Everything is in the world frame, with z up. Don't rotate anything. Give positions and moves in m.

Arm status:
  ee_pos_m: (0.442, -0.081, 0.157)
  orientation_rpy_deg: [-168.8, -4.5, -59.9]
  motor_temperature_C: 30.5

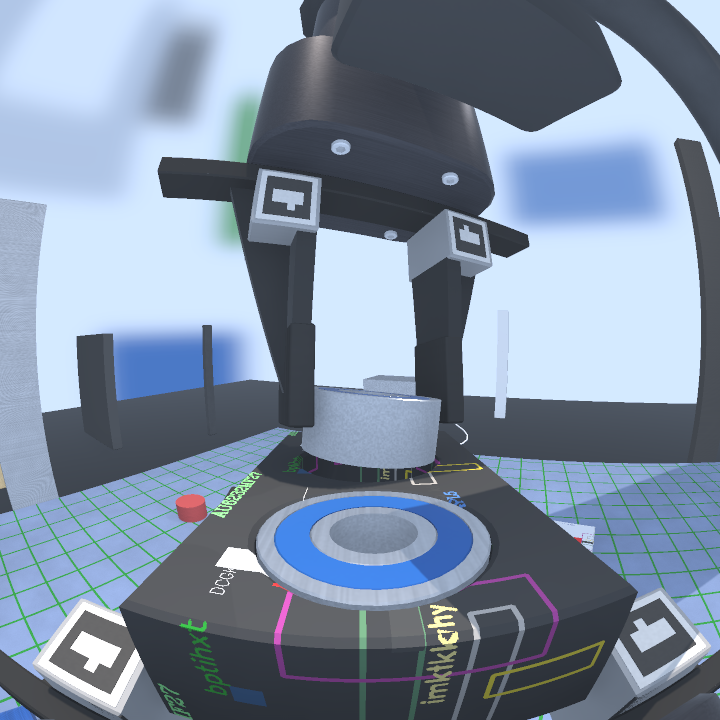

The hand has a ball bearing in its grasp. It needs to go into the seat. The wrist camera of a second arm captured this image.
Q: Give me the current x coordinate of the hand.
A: 0.442
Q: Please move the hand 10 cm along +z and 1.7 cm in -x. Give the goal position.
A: (0.425, -0.081, 0.257)
